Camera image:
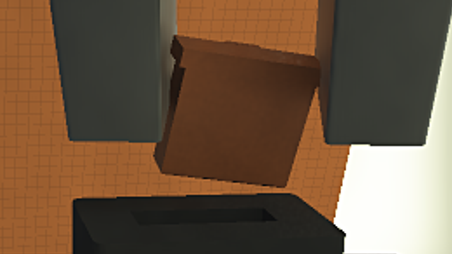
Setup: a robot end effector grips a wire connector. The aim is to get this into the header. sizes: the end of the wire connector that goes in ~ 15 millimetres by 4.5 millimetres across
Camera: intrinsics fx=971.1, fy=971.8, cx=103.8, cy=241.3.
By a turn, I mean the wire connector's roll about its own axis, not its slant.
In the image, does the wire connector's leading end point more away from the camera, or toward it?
away
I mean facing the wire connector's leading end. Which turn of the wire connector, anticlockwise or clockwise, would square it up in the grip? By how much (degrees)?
17° anticlockwise
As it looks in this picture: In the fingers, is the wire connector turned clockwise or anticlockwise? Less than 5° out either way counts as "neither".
anticlockwise
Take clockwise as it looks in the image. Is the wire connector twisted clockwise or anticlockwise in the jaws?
anticlockwise
